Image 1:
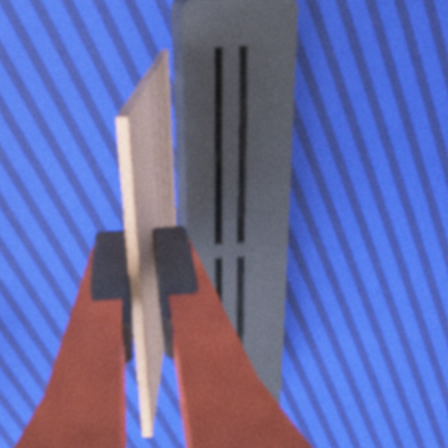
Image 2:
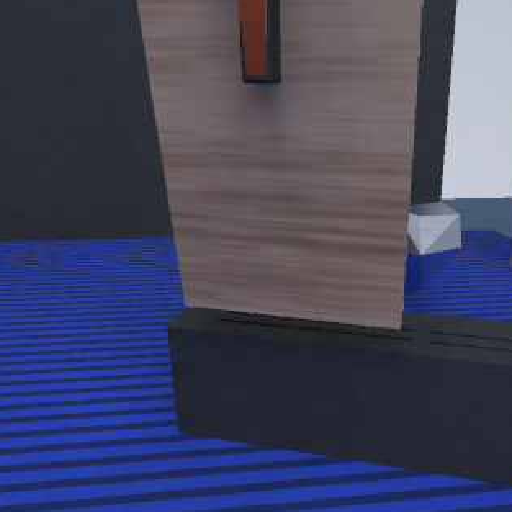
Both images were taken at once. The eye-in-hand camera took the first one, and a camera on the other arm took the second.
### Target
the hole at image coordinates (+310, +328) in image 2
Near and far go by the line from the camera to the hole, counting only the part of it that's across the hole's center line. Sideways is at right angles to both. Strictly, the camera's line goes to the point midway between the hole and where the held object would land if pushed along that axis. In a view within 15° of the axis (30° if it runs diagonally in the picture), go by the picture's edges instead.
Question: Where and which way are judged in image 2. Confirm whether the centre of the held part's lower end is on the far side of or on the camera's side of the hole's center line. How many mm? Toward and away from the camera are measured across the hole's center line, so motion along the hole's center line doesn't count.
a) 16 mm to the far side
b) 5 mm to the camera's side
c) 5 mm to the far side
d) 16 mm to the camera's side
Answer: d
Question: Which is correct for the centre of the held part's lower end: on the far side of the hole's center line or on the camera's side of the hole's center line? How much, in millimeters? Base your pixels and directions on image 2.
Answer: 16 mm to the camera's side
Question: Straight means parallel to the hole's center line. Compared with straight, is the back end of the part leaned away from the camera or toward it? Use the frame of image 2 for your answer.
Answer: Toward the camera
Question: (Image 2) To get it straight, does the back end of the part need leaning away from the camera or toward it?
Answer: Away from the camera
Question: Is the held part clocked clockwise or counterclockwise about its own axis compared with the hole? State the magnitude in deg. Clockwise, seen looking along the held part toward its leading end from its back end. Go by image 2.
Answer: 1° counterclockwise
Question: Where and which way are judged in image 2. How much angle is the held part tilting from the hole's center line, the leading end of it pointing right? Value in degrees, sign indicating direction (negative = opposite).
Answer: +2
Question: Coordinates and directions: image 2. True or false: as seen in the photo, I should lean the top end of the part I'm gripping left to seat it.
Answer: False
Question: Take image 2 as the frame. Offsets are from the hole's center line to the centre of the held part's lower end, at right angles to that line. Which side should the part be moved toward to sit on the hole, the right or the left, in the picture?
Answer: right
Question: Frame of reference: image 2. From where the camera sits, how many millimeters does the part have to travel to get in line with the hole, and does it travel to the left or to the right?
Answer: 7 mm, to the right
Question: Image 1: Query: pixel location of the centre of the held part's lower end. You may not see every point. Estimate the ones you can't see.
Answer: (170, 159)
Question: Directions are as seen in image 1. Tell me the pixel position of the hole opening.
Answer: (218, 152)
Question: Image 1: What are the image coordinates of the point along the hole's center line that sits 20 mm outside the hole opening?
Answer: (228, 169)
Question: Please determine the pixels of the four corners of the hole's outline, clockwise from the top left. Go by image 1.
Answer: (214, 48), (222, 48), (222, 243), (215, 243)
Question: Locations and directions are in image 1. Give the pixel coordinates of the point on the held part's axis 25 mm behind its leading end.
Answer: (163, 185)
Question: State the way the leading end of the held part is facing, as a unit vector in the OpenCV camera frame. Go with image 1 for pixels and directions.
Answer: [0.08, -0.41, 0.91]
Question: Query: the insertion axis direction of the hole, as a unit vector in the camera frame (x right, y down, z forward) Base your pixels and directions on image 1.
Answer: [-0.07, -0.39, 0.92]
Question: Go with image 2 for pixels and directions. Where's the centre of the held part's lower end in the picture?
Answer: (289, 315)
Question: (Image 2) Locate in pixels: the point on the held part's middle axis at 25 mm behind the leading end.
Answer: (285, 238)
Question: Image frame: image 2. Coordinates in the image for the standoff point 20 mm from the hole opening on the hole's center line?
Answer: (310, 271)
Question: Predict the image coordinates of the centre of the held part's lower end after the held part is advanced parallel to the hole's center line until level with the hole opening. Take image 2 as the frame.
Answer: (289, 348)
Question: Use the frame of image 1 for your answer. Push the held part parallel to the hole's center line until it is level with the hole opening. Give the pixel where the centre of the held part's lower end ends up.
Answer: (167, 150)
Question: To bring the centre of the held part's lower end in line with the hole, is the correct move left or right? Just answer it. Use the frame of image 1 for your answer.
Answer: right
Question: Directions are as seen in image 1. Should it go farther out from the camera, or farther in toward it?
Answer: Farther out from the camera, 8 mm.
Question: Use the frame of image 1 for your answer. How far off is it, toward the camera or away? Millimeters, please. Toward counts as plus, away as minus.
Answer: +8 mm
